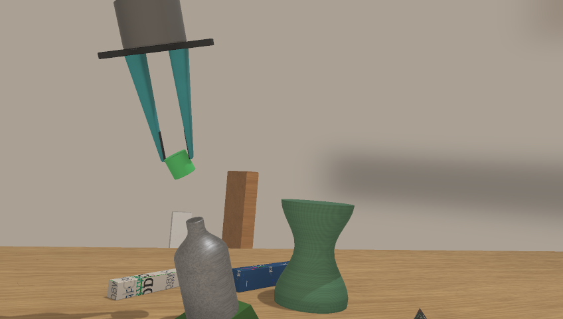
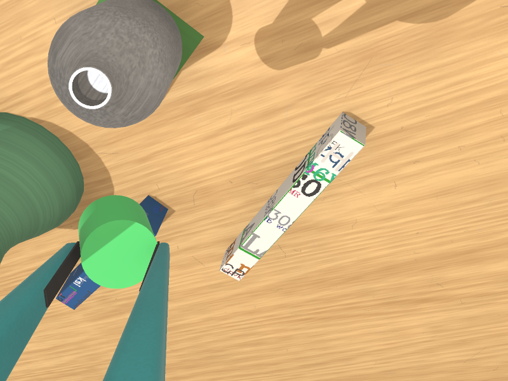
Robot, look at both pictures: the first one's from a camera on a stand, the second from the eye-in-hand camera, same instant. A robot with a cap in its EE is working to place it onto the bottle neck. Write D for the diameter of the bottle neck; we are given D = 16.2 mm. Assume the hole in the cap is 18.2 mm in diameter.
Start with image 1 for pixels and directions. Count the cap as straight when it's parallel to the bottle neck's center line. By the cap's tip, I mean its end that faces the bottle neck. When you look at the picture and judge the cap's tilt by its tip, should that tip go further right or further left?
The tip should go further left.
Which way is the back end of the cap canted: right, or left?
It's canted left.
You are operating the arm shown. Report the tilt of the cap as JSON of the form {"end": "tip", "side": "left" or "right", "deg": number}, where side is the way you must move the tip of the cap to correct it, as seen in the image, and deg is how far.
{"end": "tip", "side": "left", "deg": 17}
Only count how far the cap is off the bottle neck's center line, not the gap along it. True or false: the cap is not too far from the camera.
False
